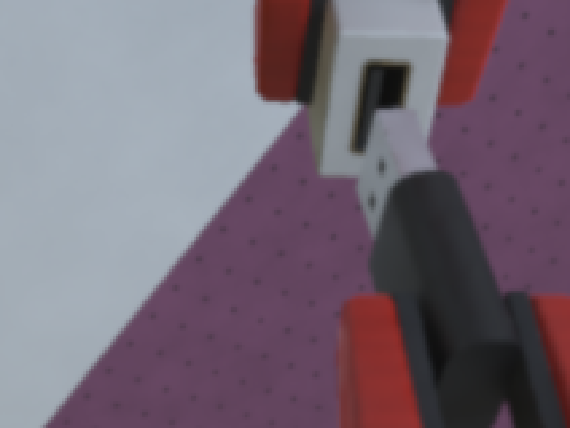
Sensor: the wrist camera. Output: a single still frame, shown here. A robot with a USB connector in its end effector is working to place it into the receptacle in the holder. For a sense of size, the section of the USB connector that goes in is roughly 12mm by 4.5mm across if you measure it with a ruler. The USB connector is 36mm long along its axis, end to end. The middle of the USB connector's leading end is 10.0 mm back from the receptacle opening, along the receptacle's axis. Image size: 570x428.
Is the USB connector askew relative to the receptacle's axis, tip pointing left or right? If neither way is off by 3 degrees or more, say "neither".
Left
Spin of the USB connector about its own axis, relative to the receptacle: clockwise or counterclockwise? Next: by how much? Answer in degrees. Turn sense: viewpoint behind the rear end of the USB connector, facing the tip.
Clockwise, 2 degrees
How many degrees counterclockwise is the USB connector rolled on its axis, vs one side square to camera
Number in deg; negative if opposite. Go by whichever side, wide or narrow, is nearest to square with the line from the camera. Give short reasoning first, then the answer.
Across its tip, its midline runs from (365, 149) to (403, 147)
Square to the camera, that would run from (365, 155) to (403, 141)
So it's rolled about 25° clockwise
=> -25
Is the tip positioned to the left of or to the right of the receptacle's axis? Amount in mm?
Left, 0.4 mm
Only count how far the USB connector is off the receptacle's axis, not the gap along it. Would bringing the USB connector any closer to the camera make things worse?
Yes
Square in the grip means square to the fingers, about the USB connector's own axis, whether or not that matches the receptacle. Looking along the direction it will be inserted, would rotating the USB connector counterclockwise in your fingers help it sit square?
Yes
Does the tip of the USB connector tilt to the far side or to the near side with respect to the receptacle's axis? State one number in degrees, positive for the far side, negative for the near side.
-10
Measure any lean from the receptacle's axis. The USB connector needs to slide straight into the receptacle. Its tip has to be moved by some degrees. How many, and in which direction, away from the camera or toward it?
10 degrees, away from the camera.
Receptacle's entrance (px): (380, 108)
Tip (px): (384, 148)
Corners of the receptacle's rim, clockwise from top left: (366, 63), (408, 64), (392, 152), (352, 151)
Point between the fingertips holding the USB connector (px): (453, 318)
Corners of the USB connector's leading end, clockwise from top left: (375, 108), (414, 107), (392, 185), (355, 187)
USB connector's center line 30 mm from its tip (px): (455, 350)
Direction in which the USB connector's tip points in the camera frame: [-0.13, -0.78, 0.61]
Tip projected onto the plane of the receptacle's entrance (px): (374, 99)
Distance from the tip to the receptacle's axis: 1.6 mm
